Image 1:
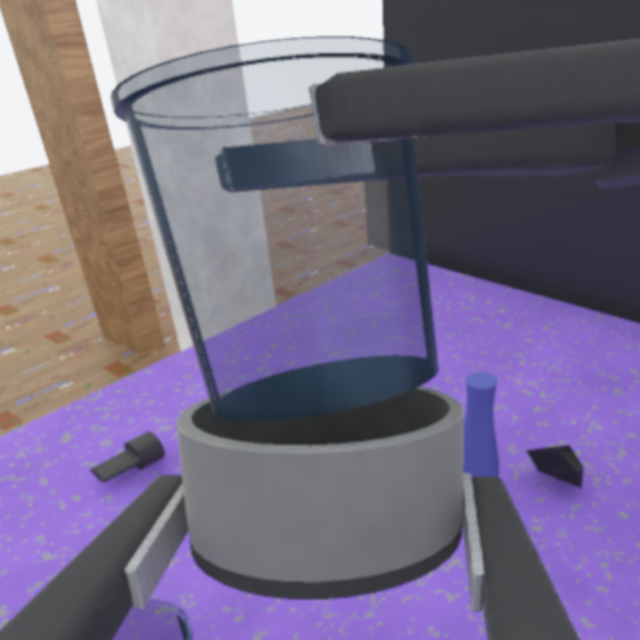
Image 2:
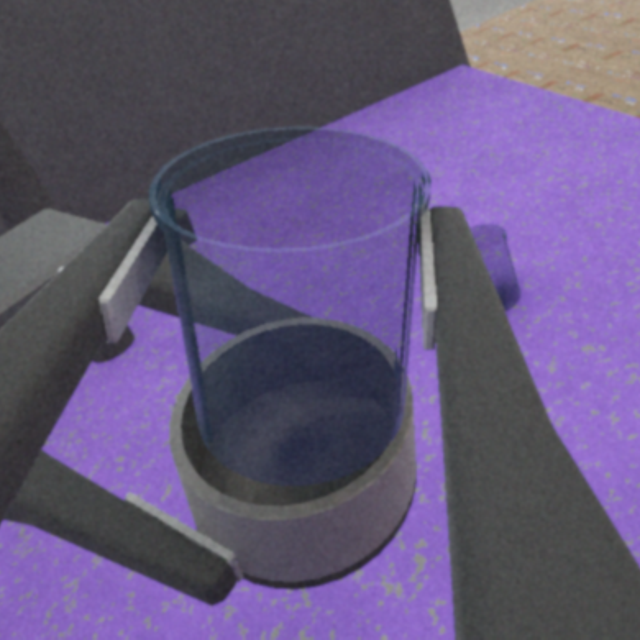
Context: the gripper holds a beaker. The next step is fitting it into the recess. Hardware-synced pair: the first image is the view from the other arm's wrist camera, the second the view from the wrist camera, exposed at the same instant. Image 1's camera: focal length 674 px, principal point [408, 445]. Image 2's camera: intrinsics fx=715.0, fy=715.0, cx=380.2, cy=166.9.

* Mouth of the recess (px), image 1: [323, 407]
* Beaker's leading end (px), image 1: [327, 386]
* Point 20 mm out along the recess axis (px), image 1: [317, 296]
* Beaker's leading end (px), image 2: [302, 401]
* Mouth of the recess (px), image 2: [292, 403]
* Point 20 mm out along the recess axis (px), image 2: [279, 335]
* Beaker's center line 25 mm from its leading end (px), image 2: [298, 301]
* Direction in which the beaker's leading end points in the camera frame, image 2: [-0.01, 0.91, 0.42]
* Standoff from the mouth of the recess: 3 mm
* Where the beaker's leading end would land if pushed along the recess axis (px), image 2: [304, 411]
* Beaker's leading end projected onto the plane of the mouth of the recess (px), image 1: [327, 403]
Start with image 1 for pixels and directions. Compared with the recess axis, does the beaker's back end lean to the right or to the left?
Left
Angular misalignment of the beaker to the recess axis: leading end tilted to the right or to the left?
Right
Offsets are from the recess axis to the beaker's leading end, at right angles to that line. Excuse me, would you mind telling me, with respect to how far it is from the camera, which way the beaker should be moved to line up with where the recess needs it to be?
Nearer the camera
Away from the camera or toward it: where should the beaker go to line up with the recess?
Toward it
